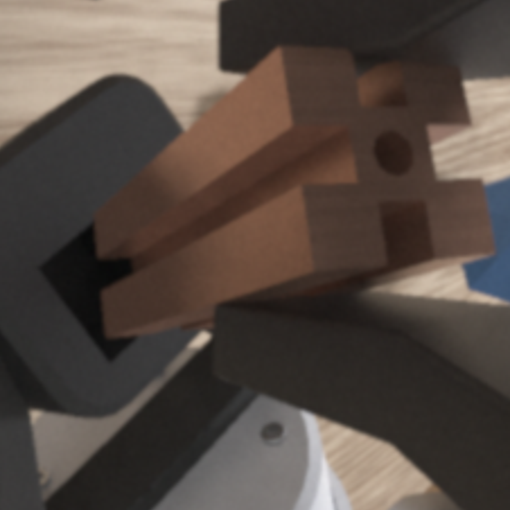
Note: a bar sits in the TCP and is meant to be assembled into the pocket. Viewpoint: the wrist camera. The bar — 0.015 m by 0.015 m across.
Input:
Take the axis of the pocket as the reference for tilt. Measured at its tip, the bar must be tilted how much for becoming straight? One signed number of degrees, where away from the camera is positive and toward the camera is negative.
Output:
-11°

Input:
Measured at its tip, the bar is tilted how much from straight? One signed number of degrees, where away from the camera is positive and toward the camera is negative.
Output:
+11°

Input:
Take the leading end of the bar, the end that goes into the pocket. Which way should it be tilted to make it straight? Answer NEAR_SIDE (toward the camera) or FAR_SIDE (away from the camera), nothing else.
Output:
NEAR_SIDE

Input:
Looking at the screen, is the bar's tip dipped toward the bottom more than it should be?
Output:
Yes

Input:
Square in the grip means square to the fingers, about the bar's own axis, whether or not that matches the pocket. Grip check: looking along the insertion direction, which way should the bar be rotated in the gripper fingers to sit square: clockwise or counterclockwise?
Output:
Clockwise

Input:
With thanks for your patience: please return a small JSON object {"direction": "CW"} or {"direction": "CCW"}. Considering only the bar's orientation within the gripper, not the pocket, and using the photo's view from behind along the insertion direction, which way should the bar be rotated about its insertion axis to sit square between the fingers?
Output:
{"direction": "CW"}

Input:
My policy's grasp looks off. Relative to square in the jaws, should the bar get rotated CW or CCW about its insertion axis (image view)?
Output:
CW

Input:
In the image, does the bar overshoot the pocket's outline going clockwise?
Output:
Yes.
